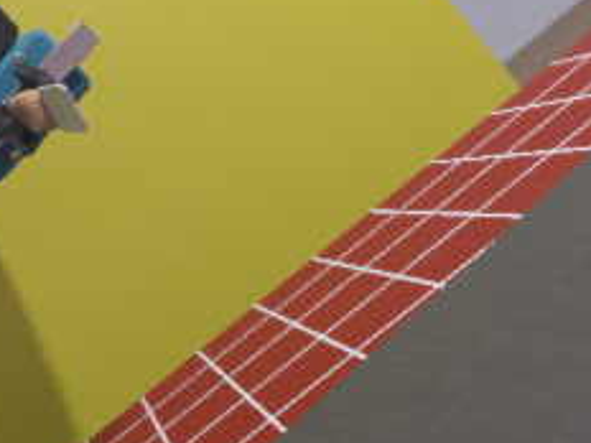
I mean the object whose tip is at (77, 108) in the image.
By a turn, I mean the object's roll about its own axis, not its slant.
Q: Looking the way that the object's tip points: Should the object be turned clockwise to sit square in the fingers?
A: Yes

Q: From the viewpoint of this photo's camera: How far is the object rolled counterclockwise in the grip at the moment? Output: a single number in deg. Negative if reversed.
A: -15

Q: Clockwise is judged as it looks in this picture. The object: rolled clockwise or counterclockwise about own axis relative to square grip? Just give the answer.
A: Clockwise

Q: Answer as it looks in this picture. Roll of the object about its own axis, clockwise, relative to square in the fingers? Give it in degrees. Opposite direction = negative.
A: +15
